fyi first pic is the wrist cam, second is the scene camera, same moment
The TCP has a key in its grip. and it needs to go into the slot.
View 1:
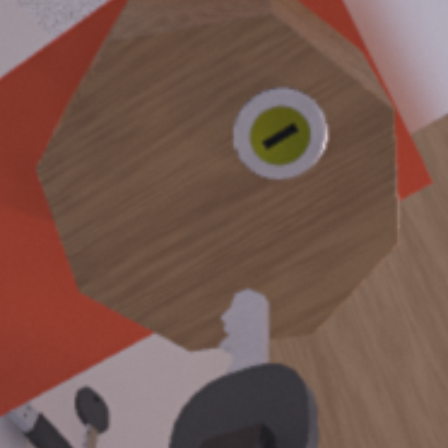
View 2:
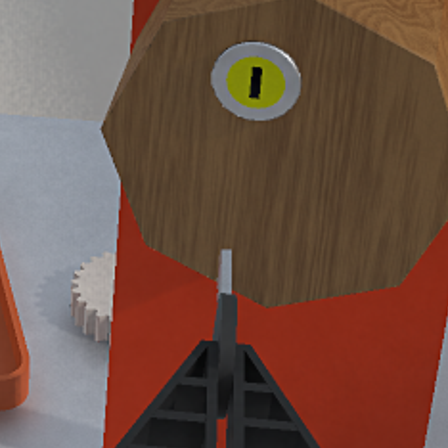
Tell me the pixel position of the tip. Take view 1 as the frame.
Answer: (244, 295)

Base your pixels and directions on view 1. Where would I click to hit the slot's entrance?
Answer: (280, 136)

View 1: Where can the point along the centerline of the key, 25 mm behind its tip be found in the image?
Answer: (241, 405)

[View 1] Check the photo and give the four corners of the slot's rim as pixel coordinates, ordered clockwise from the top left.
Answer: (261, 141), (294, 121), (299, 130), (266, 150)

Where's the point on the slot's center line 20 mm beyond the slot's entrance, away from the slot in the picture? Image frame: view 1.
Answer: (286, 170)

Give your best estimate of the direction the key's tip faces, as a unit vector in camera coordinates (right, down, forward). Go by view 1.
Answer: [0.01, -0.74, 0.67]

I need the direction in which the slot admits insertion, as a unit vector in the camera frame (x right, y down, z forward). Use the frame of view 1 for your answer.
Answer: [-0.03, -0.59, 0.81]

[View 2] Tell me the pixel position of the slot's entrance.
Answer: (255, 82)

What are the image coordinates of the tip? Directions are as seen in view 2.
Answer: (224, 254)

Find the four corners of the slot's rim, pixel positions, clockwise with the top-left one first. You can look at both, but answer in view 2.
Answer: (252, 66), (262, 67), (259, 99), (249, 97)

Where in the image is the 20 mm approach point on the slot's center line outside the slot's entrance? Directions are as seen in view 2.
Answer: (243, 124)

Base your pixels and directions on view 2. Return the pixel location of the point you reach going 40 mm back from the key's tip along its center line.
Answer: (221, 386)

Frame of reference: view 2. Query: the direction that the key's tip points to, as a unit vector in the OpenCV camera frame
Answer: [0.02, -0.65, 0.76]

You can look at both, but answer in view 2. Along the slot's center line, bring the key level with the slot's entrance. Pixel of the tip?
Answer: (259, 129)

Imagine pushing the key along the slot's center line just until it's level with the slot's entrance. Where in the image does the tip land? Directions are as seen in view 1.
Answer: (238, 171)

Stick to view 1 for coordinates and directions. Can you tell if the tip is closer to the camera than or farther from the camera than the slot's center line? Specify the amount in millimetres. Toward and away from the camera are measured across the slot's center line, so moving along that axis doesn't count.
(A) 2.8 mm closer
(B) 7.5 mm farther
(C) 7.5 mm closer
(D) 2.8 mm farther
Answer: B

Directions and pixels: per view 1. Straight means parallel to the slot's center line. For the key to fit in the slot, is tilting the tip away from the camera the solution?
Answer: Yes

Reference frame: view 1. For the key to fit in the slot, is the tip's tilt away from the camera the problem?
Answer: No

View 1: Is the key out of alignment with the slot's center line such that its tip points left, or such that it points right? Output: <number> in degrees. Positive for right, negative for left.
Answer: 4

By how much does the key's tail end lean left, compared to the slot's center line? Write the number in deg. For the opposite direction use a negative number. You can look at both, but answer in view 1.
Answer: 4

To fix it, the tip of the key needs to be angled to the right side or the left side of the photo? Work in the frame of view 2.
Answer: It needs to be angled to the right side.

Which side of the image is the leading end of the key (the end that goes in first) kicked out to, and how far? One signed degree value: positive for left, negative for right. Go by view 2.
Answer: 10°
